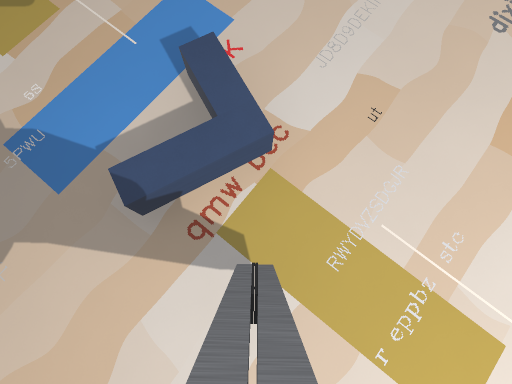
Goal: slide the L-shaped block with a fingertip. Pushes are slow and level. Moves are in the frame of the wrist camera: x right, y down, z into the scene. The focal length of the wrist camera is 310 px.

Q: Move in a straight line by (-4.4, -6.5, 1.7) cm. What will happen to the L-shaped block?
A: It slides, and turns clockwise by about 35° (seen from above).
